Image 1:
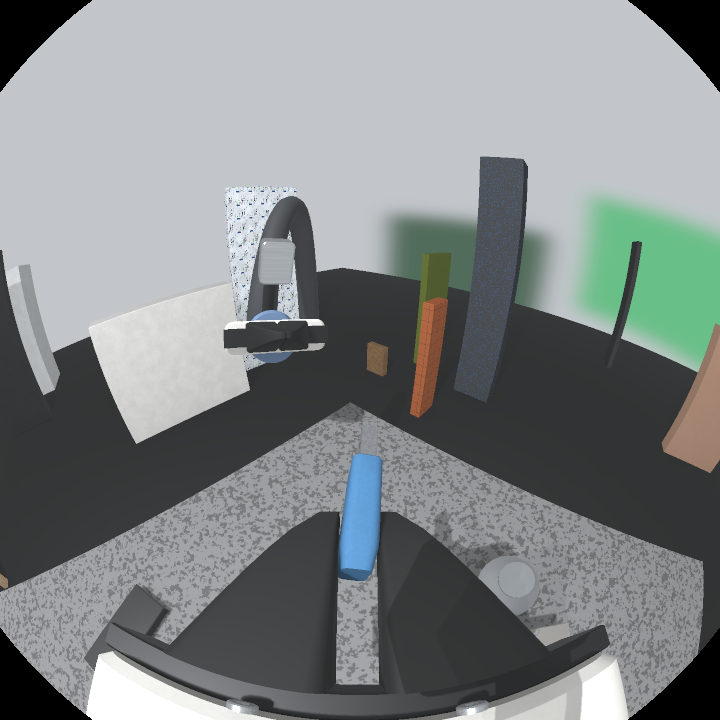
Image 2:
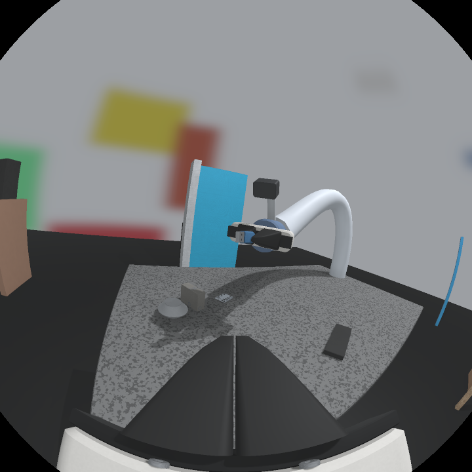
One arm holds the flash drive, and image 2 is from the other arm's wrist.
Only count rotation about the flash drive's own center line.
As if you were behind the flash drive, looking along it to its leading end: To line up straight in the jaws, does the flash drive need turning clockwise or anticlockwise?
Anticlockwise

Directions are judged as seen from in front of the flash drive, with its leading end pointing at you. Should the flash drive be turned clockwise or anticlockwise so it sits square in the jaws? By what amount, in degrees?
Clockwise, 9°

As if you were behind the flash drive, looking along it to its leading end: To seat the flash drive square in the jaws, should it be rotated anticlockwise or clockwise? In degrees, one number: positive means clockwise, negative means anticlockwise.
-9

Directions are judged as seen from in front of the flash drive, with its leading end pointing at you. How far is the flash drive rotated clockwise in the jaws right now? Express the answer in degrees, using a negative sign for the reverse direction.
-9
